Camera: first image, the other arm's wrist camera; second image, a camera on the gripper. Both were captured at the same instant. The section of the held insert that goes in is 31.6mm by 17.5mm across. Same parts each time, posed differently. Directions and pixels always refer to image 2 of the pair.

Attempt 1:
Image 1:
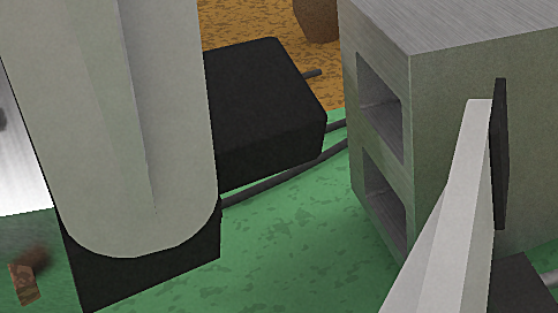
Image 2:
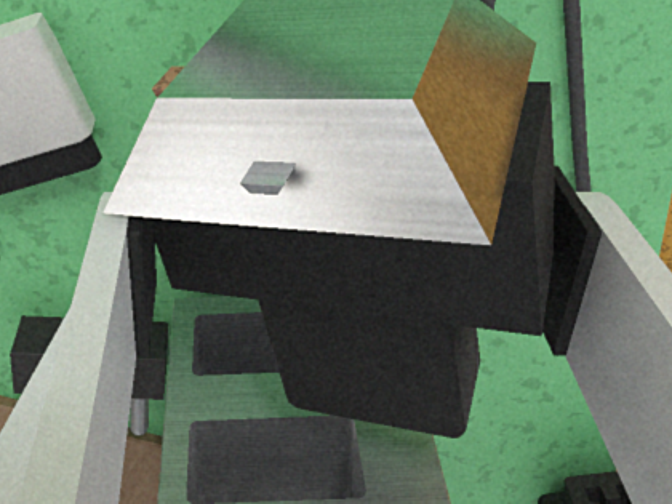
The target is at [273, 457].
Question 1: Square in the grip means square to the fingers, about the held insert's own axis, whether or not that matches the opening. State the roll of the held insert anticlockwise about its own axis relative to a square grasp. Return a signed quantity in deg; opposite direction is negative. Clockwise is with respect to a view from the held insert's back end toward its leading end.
-24
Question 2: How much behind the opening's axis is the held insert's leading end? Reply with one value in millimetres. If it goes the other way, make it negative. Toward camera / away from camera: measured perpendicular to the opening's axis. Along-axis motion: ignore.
5.5
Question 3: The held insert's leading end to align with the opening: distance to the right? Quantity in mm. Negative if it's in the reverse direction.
-20.0

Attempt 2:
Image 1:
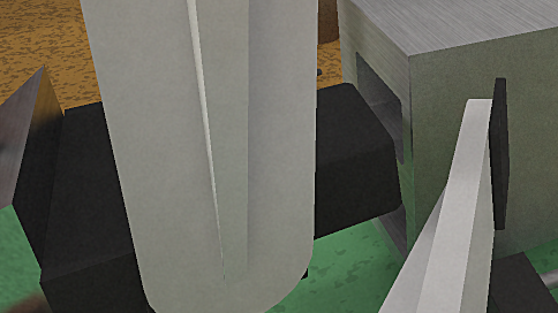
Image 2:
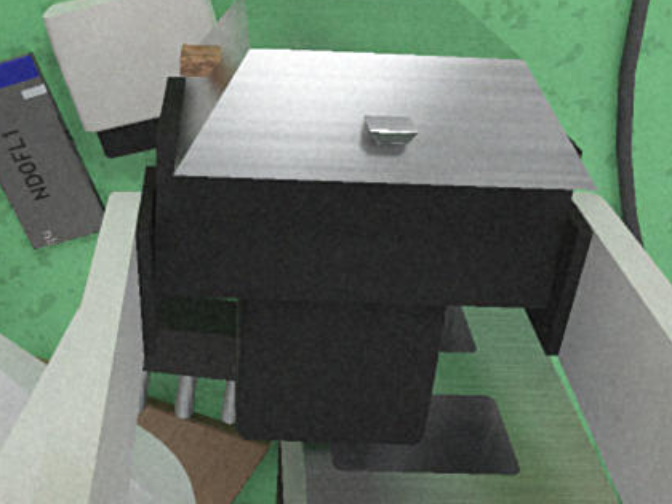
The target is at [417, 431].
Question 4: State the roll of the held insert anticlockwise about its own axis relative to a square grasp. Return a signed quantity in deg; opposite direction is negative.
0
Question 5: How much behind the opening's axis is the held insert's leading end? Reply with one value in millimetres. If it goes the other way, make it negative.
-5.3
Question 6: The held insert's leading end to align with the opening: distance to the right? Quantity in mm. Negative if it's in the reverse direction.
16.6

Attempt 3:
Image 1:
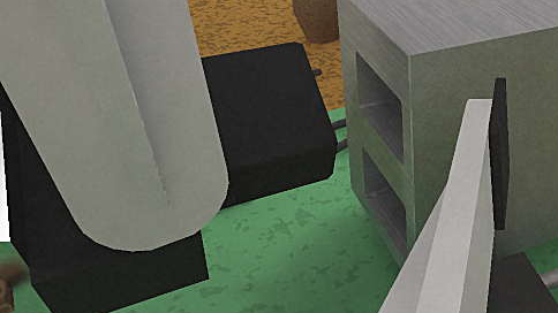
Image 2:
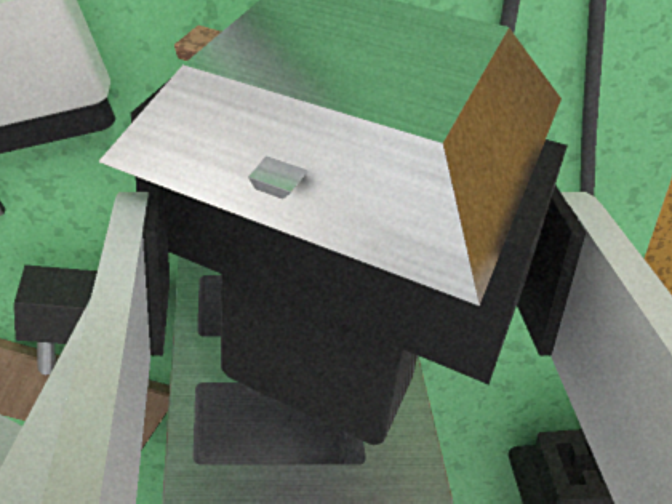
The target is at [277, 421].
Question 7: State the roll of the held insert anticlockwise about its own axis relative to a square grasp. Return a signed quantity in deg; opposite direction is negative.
-29
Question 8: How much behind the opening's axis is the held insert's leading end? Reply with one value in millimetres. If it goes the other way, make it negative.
1.5
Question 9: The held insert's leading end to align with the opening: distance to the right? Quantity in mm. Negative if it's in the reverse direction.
-6.6
